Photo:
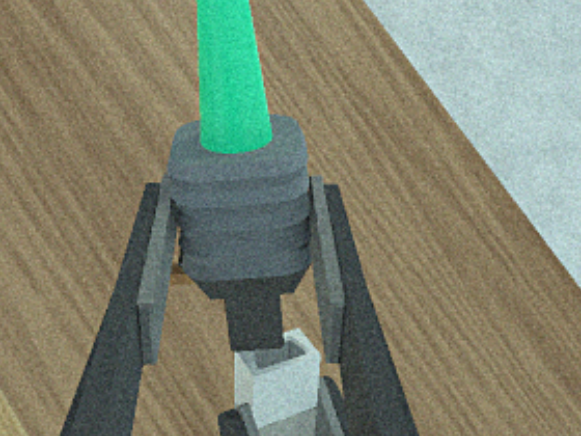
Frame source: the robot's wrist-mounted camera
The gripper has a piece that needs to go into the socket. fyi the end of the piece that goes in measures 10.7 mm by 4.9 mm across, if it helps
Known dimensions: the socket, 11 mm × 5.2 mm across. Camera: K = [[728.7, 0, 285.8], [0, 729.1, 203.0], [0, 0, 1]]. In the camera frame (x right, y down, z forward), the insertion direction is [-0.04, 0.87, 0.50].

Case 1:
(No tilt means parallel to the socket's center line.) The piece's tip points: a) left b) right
b
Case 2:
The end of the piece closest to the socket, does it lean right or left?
It leans right.
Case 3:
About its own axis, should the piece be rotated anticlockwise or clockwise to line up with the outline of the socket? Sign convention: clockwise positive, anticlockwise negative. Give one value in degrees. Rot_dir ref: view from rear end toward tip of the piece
-25
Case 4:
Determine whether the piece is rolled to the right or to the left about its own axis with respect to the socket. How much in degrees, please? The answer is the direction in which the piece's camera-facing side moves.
Left, 25 deg
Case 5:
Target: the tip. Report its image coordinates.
(257, 342)
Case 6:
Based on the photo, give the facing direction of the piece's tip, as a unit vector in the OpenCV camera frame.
[0.06, 0.87, 0.49]
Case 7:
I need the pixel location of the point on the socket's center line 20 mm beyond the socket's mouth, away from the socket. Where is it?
(280, 270)
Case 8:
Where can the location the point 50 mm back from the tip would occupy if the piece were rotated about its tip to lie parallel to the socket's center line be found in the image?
(262, 109)
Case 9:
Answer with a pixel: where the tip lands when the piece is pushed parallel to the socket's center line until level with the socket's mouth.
(257, 351)
